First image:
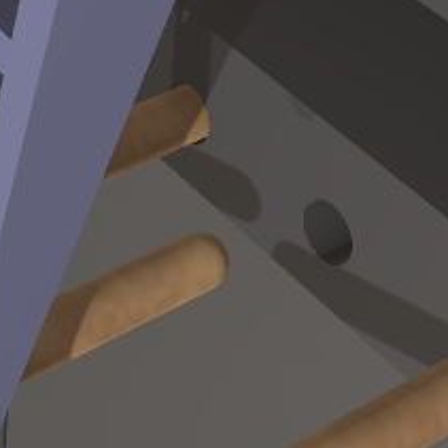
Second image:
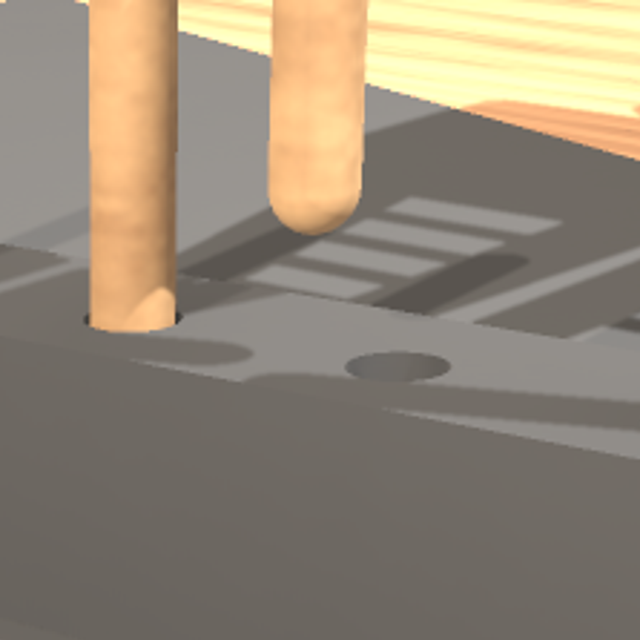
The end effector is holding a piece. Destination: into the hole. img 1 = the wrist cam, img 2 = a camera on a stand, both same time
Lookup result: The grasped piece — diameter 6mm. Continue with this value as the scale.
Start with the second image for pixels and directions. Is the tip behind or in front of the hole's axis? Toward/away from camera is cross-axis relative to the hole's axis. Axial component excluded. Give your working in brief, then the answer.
The second image: tip at (313, 232), hole at (397, 366)
The first image: tip at (221, 251), hole at (327, 232)
Let g be the gap along the axis, d the offset away from the second image's camera, and s the offset to the right in the second image
s ≈ -5.8 mm
In the second image it looks 8.6 mm out along the axis: 0.96 g + 0.27 d = 8.6
In the first image it looks -3.0 mm across the axis (down is positive): -0.94 d + 0.33 s = -3.0
Solving: g = 8.6 mm, d = 1.2 mm
Answer: Behind
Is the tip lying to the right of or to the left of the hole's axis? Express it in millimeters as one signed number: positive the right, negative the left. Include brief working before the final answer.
Tip at (313, 232), hole at (397, 366)
Gap along the axis ≈ 8.6 mm
Pushed straight in, it lands at (309, 362)
Its miss has a component of 88.5 px to the left
Scale that way ≈ 15.26 px/mm
Offset = 88.5 / 15.26 = 5.8 mm
Answer: -5.8
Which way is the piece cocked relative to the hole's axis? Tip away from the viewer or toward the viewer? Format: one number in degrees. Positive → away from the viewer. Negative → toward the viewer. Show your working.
If it were straight, the piece would be seen about 76° from end-on
It's seen about 76° from end-on
Its rear end leans 76 - 76 = 0°
Answer: 0
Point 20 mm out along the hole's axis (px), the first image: (165, 312)
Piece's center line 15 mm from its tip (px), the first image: (99, 310)
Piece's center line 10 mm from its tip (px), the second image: (317, 74)
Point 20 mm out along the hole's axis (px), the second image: (411, 53)
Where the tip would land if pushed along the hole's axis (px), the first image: (287, 219)
